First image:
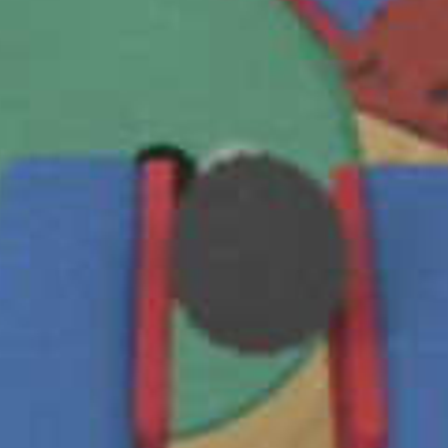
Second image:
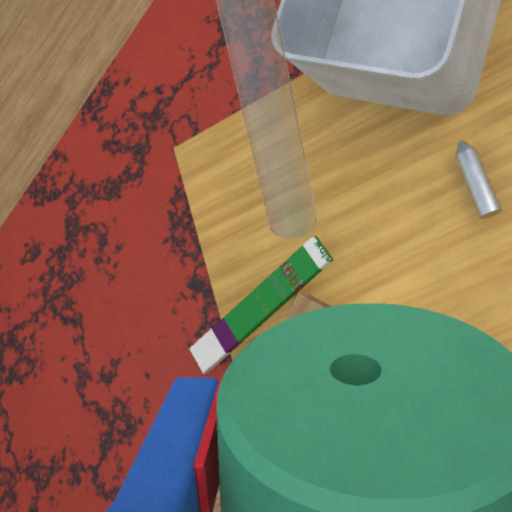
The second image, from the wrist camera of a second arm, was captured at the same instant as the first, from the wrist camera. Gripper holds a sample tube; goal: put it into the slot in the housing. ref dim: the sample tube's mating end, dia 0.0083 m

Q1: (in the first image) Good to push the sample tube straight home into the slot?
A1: Not yet. Swing the sample tube's back end 13.7° toward the bottom of the picture, pivoting on its tip. Shift the sample tube 8.0 mm to the left and 7.8 mm toward the bottom of the picture. Then slide it straight in.
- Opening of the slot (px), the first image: (162, 185)
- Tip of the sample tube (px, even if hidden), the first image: (236, 186)
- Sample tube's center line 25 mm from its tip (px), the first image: (240, 197)
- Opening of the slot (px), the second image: (355, 369)
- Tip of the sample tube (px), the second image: (294, 226)
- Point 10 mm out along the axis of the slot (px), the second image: (356, 320)
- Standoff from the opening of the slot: 27.5 mm
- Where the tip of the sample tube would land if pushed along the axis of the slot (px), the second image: (294, 366)
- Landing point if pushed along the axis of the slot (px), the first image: (231, 116)

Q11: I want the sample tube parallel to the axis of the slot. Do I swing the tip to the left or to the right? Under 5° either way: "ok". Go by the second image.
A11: Left

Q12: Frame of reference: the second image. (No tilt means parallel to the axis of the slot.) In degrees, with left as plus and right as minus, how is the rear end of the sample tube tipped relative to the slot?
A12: +9.9°
